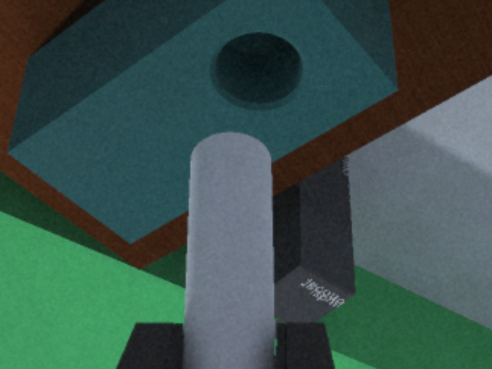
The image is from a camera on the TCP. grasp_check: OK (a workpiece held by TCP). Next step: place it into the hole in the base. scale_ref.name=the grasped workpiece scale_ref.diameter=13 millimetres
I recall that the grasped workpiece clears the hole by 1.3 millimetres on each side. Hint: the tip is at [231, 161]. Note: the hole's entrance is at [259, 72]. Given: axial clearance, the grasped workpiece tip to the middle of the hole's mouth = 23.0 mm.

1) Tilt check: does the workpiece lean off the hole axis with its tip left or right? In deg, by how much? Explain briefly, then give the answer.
Tip at [231, 161]
30 mm back along its center line: [229, 312]
If it were straight, that would be at [225, 309]
The difference has a component of 3.9 px right
At about 6.93 px/mm, that's 3.9 / 6.93 = 0.6 mm
Its rear end leans asin(0.6 / 30) = 1° that way, so its tip points left
Final answer: left, 1°
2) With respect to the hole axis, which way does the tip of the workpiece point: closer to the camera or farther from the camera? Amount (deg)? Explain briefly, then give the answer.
Tip at [231, 161]
30 mm back along its center line: [229, 312]
If it were straight, that would be at [225, 309]
The difference has a component of 3.1 px farther from the camera
At about 4.23 px/mm, that's 3.1 / 4.23 = 0.7 mm
Its rear end leans asin(0.7 / 30) = 1° that way, so its tip points closer to the camera
Final answer: closer, 1°
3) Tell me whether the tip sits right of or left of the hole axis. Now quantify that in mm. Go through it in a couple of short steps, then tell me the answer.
Tip at [231, 161], hole at [259, 72]
Gap along the axis ≈ 23.0 mm
Pushed straight in, it lands at [234, 68]
Its miss has a component of 24.7 px left
Scale that way ≈ 5.71 px/mm
Offset = 24.7 / 5.71 = 4.3 mm
Final answer: left, 4.3 mm
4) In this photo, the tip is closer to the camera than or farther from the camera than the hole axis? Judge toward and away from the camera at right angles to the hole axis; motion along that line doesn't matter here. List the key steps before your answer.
Tip at [231, 161], hole at [259, 72]
Gap along the axis ≈ 23.0 mm
Pushed straight in, it lands at [234, 68]
Its miss has a component of 3.0 px closer to the camera
Scale that way ≈ 4.61 px/mm
Offset = 3.0 / 4.61 = 0.7 mm
Final answer: closer
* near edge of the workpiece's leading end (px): [231, 132]
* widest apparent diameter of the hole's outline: 88 px
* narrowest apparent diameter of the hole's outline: 71 px
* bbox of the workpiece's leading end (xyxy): [190, 132, 271, 189]
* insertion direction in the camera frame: [-0.01, -0.82, 0.58]
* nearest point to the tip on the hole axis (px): [257, 165]
